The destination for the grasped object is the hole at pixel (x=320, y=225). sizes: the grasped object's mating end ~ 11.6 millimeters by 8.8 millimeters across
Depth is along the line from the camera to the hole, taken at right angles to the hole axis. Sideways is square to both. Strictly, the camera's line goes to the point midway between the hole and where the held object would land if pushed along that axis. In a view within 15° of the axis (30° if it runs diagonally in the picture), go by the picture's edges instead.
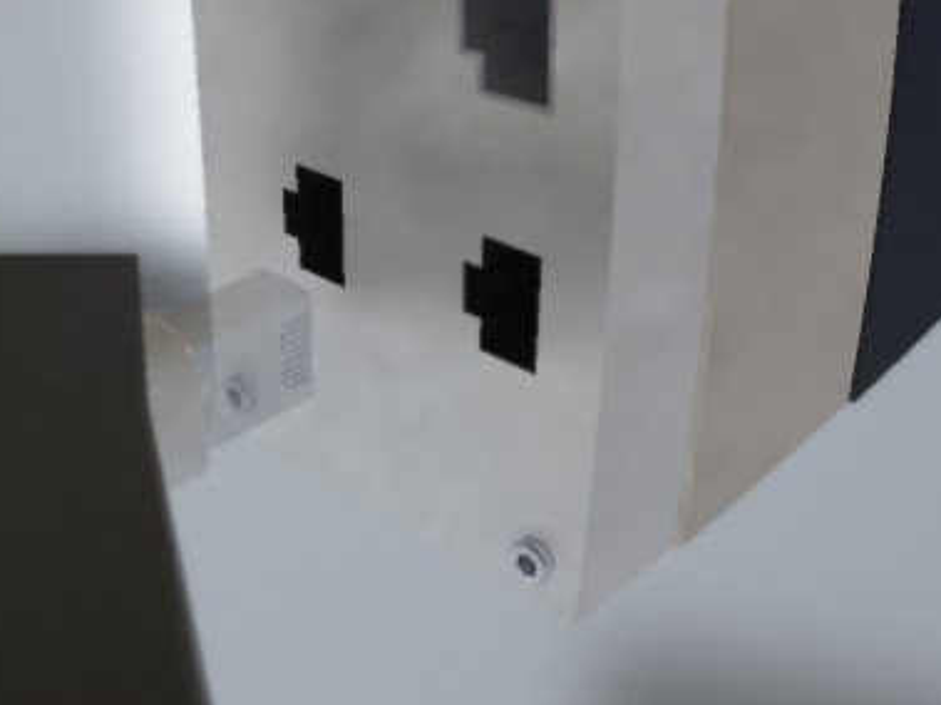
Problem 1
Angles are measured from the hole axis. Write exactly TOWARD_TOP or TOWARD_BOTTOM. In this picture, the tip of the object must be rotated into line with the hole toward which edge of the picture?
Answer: TOWARD_BOTTOM
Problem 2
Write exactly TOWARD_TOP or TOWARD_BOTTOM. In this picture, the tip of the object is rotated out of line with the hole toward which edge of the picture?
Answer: TOWARD_TOP
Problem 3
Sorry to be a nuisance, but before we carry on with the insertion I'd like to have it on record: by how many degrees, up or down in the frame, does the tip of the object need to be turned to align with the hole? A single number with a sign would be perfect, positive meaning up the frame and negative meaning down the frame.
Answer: -2°
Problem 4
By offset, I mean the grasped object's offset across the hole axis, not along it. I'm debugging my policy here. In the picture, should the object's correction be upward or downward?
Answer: Upward
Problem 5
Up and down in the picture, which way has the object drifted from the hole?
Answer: Down
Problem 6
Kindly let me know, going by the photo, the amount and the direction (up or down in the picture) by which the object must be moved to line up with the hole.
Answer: Up, 8.4 mm
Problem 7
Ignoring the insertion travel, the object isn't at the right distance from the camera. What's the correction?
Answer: Move it farther from the camera.
